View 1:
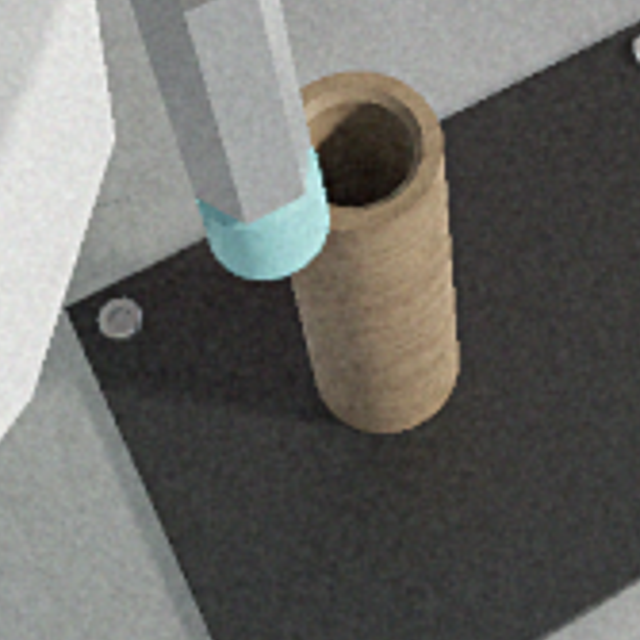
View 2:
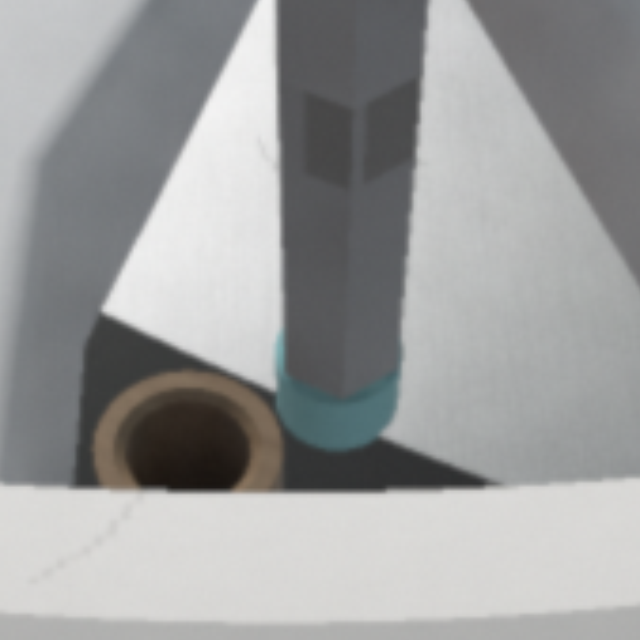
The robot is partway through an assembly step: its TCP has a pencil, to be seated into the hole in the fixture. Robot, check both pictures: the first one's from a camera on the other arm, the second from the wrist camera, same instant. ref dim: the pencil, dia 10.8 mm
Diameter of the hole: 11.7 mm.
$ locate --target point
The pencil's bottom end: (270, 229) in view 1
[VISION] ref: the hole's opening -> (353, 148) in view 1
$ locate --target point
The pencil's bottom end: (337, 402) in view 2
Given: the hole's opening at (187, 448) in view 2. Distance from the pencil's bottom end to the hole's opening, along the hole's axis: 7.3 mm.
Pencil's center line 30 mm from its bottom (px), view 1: (219, 46)
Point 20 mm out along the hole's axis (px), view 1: (336, 40)
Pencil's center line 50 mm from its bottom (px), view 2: (347, 62)
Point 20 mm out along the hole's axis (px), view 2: (177, 341)
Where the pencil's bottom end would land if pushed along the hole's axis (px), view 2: (334, 438)
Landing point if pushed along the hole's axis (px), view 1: (278, 263)
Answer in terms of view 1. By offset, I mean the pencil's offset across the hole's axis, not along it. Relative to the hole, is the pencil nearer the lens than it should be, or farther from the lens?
Nearer
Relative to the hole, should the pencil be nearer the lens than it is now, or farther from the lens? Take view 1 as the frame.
Farther
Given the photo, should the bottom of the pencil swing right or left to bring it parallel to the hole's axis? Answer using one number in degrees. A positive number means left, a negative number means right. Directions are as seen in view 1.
+1
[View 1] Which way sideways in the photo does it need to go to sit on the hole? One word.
right
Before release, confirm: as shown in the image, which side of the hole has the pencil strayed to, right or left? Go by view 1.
Left
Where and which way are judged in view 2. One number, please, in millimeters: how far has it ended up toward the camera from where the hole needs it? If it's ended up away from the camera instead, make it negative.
-0.8 mm
